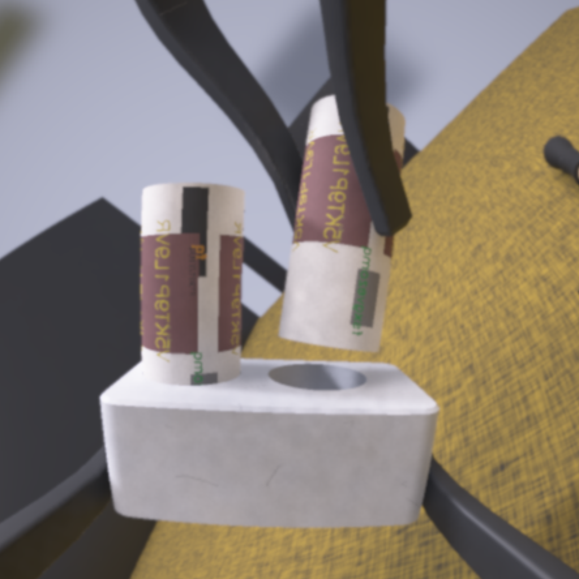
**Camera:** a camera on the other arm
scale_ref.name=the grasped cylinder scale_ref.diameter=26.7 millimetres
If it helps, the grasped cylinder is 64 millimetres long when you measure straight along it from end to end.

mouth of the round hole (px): [317, 375]
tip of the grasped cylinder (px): [328, 343]
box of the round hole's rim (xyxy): [268, 363, 366, 390]
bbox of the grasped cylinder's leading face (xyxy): [278, 335, 378, 351]
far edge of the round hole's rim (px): [318, 363]
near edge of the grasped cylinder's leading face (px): [329, 346]
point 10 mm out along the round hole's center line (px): [319, 339]
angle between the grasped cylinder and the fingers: 39 deg
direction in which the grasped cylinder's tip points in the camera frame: [-0.14, 0.99, 0.09]
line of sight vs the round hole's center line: 75 deg
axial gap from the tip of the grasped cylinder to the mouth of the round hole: 9 mm
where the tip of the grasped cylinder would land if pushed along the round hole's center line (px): [326, 377]
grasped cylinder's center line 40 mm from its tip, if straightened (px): [335, 190]
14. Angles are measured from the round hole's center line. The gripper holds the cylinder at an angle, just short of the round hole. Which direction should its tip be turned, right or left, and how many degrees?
Right, 5 degrees
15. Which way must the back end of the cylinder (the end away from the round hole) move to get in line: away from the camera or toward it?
Toward it
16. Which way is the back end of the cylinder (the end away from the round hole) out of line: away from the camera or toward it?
Away from the camera
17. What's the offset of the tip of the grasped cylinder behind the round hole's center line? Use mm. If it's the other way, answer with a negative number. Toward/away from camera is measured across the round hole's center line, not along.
-1
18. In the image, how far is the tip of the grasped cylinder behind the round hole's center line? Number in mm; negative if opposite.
-1
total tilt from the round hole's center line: 9 deg
